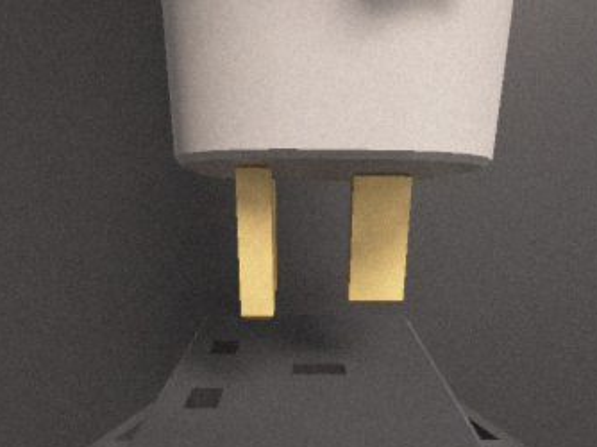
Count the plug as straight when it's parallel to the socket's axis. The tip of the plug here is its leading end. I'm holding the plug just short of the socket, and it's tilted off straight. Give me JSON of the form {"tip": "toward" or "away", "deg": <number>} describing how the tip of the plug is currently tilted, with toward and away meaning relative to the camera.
{"tip": "toward", "deg": 5}
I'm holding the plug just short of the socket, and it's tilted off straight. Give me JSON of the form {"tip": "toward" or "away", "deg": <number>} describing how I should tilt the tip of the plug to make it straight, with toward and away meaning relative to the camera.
{"tip": "away", "deg": 5}
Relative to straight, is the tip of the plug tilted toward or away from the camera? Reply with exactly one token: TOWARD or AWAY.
TOWARD
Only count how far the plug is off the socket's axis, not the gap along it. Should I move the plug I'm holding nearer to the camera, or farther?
I should move it farther.
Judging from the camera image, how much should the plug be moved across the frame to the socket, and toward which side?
8.3 mm toward the left
